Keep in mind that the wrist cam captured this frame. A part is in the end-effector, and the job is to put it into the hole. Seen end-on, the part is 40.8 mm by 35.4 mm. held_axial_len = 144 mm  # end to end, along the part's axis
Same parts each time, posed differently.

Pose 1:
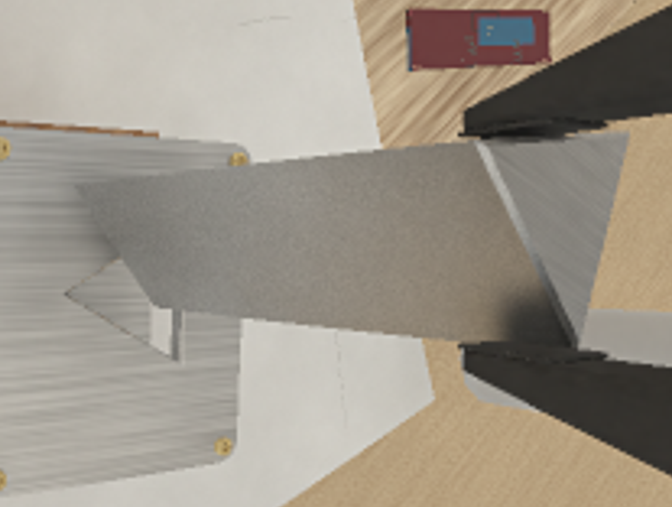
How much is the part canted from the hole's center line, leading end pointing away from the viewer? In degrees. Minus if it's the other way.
+3
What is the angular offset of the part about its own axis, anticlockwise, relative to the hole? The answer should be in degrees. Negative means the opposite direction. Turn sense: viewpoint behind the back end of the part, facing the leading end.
-23
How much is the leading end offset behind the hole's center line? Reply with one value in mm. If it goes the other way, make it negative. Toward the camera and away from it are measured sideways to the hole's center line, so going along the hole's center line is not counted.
-7.7
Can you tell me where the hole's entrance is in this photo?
(146, 291)
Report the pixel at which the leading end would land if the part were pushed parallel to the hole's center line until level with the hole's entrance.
(141, 221)
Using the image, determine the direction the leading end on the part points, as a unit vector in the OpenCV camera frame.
[-0.75, 0.00, 0.67]

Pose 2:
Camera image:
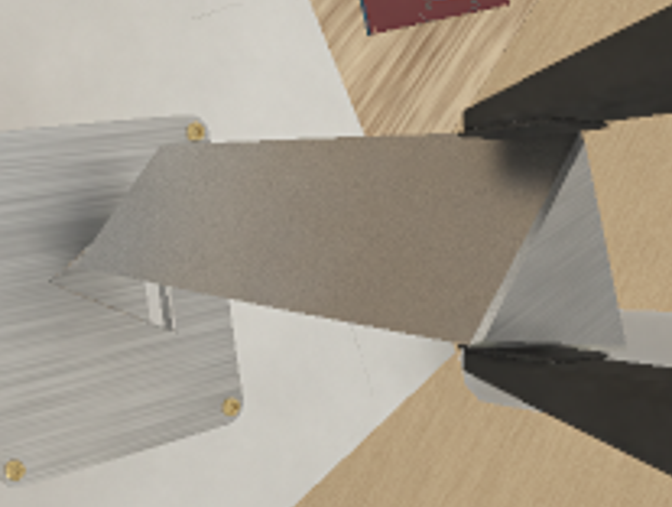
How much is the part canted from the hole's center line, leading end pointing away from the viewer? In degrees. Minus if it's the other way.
0
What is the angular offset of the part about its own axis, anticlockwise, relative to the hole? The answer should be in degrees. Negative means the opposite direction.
+15
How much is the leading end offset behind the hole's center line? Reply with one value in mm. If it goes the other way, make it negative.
-3.1
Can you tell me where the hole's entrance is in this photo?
(128, 267)
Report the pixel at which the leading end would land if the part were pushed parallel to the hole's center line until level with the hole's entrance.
(119, 231)
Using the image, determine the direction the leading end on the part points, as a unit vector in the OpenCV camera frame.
[-0.74, -0.06, 0.67]

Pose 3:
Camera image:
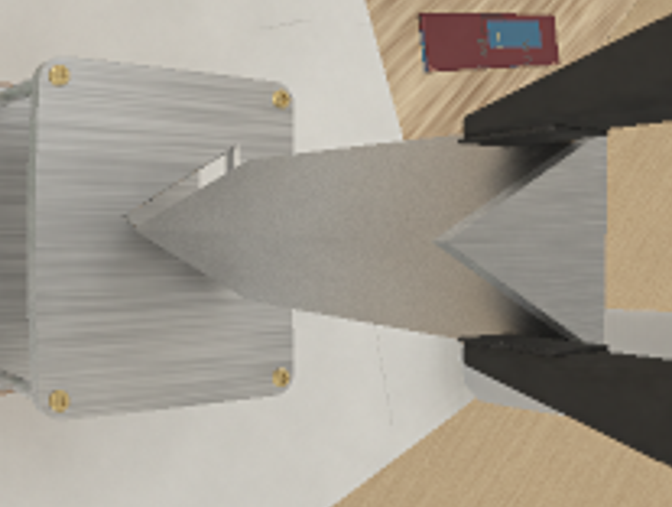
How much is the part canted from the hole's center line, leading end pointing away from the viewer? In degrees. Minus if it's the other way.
+9
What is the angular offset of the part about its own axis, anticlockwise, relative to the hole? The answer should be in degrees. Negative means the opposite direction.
0
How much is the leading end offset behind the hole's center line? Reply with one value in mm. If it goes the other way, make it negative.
-0.8
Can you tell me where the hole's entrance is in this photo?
(200, 218)
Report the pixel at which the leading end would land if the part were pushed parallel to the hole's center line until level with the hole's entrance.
(198, 229)
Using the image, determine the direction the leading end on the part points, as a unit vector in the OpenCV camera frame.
[-0.63, -0.02, 0.78]

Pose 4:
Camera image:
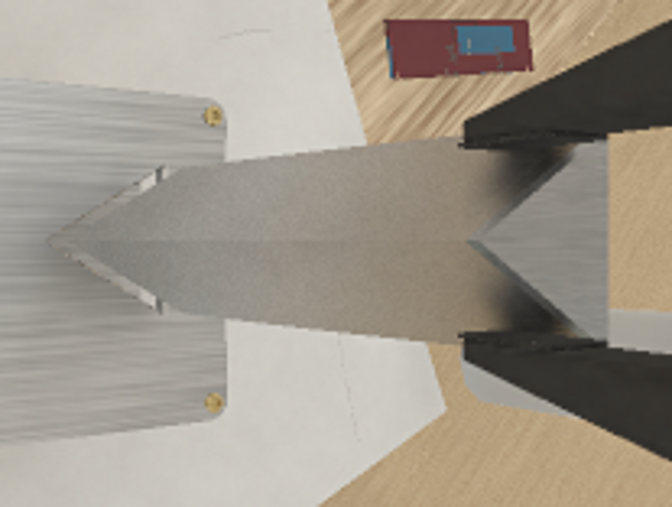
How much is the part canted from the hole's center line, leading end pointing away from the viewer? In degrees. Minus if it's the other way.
0
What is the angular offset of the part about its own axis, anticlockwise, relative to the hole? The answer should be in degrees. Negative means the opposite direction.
0
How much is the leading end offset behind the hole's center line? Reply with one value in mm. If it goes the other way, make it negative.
0.0
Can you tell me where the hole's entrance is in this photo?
(127, 240)
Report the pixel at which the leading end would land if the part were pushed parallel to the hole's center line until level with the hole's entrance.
(127, 240)
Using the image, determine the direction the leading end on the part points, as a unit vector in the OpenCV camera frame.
[-0.75, 0.00, 0.67]

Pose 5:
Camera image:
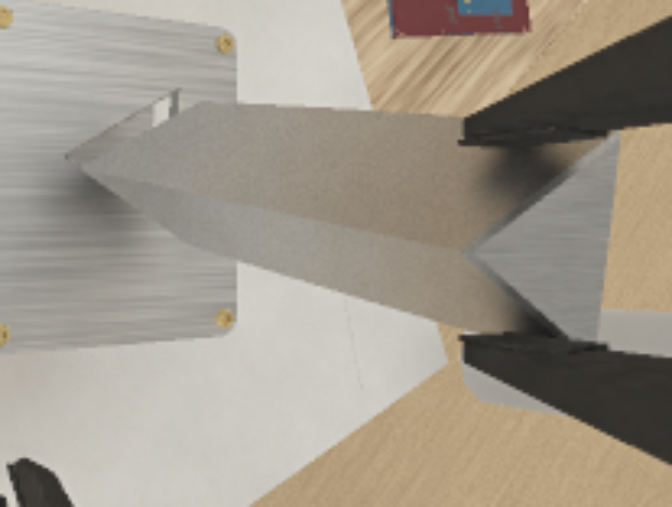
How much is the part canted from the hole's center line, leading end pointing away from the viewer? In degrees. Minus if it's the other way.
+3
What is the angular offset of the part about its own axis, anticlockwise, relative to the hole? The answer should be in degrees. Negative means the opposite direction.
-1
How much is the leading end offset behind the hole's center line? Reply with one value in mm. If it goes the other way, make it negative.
-6.4
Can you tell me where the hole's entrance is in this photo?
(142, 158)
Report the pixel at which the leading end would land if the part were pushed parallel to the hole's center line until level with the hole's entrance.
(125, 175)
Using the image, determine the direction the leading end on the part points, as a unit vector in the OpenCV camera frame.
[-0.72, -0.14, 0.68]

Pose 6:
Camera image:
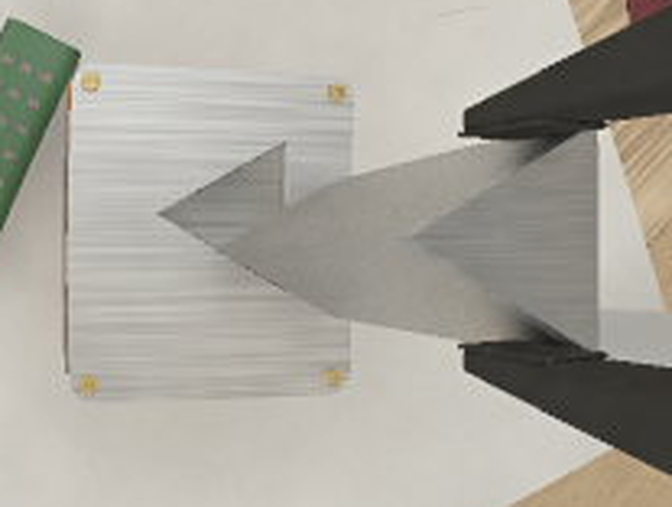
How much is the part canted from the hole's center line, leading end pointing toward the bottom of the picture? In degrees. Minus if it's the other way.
+3
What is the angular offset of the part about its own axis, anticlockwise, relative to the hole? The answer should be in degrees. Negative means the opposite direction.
0
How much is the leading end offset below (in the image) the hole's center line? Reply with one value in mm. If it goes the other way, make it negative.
+10.2
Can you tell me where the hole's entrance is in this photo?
(243, 214)
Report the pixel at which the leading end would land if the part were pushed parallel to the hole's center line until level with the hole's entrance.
(292, 248)
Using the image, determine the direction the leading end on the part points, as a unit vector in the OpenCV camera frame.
[-0.45, 0.02, 0.89]

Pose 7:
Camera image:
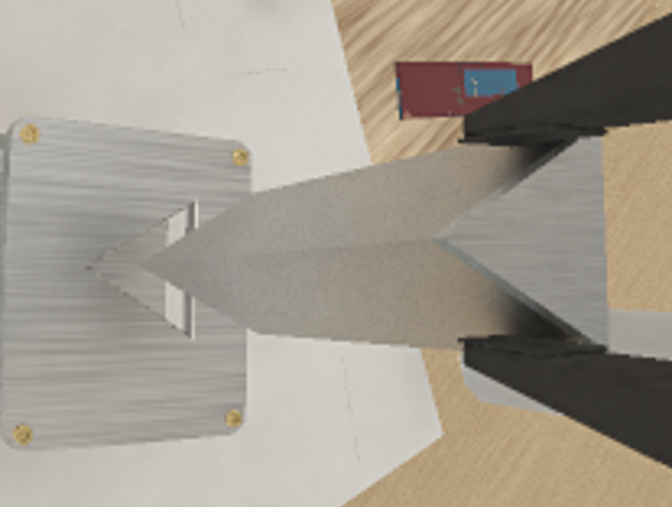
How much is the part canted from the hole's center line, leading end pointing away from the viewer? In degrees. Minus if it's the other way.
+10
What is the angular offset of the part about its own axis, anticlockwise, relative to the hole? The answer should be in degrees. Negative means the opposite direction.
+2
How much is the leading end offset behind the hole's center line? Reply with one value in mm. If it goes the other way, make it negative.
+1.3
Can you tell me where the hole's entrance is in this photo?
(160, 268)
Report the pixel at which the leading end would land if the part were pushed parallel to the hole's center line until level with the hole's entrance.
(164, 262)
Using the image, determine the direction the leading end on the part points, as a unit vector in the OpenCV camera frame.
[-0.62, 0.05, 0.79]

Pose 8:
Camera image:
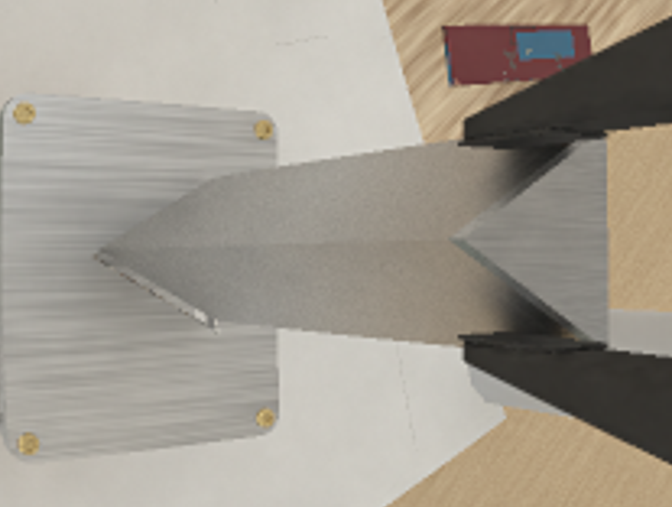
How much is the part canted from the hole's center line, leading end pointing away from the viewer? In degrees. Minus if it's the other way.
+1
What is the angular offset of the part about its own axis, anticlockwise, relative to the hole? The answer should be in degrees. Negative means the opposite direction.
0
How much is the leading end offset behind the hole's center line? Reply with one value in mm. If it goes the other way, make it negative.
-1.5
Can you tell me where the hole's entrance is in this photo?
(177, 255)
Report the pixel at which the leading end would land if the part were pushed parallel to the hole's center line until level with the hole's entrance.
(172, 249)
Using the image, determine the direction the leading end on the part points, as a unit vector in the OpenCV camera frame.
[-0.69, 0.02, 0.72]
